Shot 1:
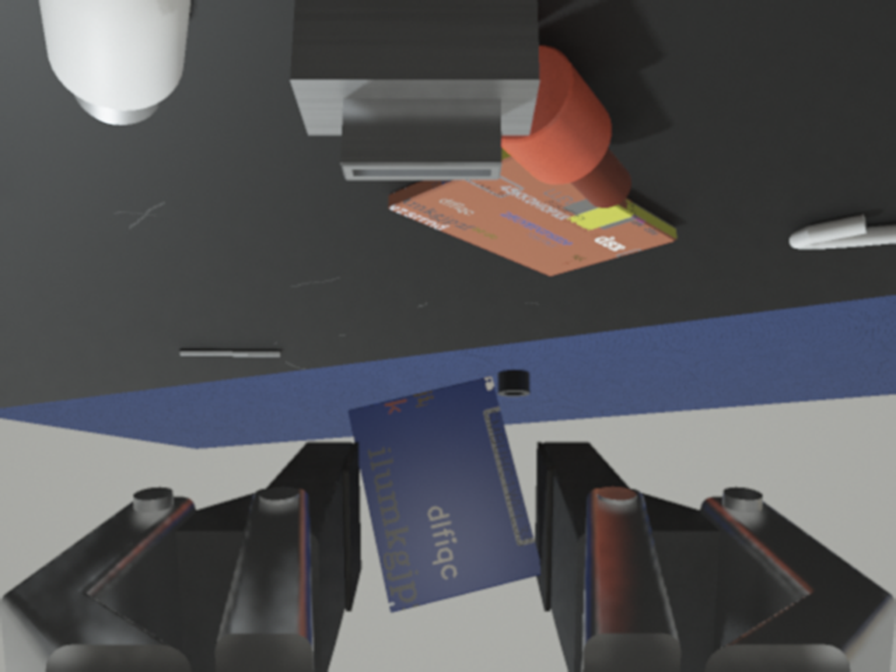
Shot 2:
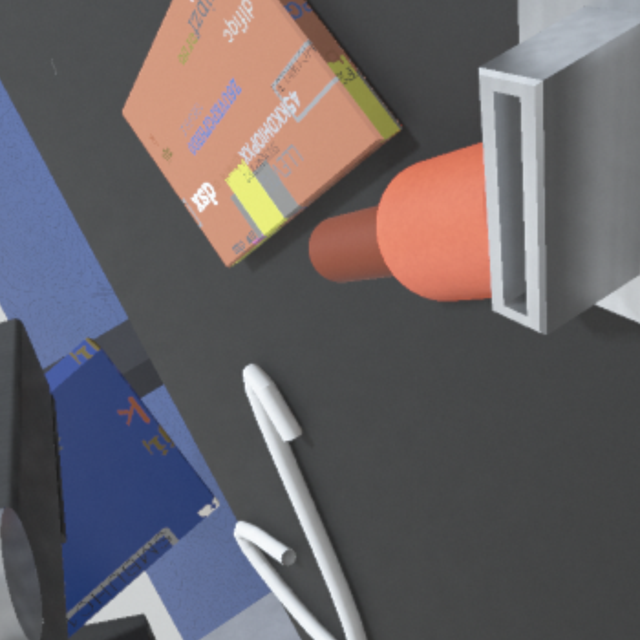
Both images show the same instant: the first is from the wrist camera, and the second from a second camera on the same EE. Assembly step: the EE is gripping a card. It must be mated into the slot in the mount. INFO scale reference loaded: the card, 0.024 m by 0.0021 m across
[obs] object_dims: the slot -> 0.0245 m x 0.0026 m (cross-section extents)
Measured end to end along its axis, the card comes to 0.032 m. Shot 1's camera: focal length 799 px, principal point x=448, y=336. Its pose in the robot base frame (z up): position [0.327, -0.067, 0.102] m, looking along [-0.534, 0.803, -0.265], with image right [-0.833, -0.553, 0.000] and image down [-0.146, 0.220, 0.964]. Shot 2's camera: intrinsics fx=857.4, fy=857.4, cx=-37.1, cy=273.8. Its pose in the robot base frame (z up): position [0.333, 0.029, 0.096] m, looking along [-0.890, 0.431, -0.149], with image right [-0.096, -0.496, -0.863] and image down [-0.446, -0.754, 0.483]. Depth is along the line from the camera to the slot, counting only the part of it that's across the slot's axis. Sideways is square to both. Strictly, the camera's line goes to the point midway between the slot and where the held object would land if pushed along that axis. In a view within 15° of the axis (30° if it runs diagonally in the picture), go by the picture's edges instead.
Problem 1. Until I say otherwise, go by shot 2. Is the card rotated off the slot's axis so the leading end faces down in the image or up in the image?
Up

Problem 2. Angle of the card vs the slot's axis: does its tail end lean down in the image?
Yes

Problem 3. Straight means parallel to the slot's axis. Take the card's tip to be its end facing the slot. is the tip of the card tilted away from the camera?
no

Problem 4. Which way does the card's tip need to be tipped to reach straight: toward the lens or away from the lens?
Away from the lens, by 10°.

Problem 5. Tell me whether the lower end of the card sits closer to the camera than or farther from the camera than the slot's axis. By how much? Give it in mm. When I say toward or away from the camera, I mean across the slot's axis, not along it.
0 mm

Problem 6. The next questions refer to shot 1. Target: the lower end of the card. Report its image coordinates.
x=420, y=394

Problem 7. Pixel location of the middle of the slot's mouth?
x=421, y=172

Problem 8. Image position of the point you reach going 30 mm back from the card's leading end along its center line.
x=464, y=580

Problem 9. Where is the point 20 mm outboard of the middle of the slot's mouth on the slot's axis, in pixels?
x=420, y=279

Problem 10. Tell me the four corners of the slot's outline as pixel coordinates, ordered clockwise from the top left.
x=351, y=169, x=491, y=169, x=490, y=176, x=353, y=176

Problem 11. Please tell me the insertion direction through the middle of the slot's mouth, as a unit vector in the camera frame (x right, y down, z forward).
[0.00, -0.96, 0.26]

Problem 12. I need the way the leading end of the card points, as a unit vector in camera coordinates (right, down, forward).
[-0.24, -0.94, 0.26]

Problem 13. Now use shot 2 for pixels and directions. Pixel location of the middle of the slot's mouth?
x=511, y=210

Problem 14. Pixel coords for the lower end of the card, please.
x=159, y=425

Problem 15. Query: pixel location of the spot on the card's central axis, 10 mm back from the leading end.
x=73, y=501

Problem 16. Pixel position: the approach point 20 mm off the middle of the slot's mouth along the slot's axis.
x=341, y=315

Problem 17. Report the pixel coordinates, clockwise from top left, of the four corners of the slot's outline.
x=493, y=90, x=520, y=97, x=527, y=316, x=503, y=305

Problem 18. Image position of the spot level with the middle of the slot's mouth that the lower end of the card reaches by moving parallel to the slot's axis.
x=509, y=210

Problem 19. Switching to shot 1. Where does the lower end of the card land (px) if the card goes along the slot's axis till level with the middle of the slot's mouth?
x=422, y=173
